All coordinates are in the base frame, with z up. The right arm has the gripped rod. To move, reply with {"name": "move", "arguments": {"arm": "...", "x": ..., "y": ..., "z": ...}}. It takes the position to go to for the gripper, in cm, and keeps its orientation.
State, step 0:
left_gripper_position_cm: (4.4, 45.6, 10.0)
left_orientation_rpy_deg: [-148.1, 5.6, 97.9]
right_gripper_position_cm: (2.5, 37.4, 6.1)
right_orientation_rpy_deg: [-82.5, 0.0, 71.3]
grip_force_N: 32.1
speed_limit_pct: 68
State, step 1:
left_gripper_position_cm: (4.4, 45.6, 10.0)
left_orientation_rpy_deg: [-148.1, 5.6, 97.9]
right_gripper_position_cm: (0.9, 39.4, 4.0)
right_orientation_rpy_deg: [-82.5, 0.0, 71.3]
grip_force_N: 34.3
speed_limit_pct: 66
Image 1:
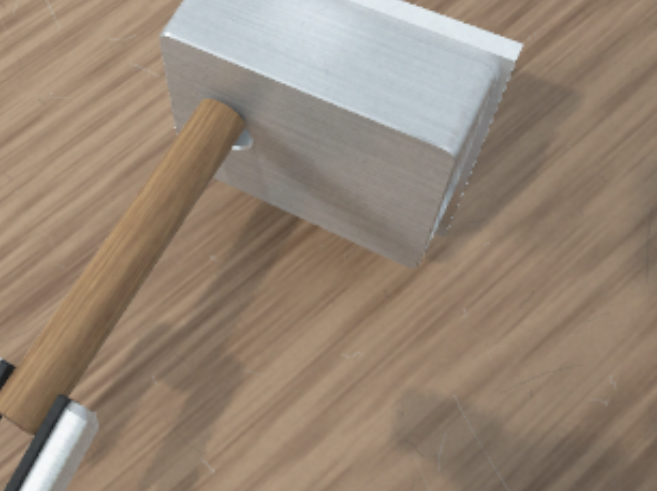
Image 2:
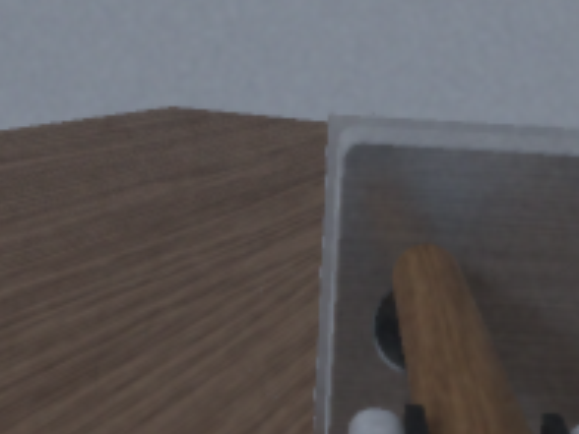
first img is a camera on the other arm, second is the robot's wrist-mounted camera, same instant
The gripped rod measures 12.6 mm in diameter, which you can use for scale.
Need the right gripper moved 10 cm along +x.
{"name": "move", "arguments": {"arm": "right", "x": 10.9, "y": 39.4, "z": 4.0}}

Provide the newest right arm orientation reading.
[-82.5, 0.0, 71.3]

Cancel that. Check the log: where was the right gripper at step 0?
(2.5, 37.4, 6.1)
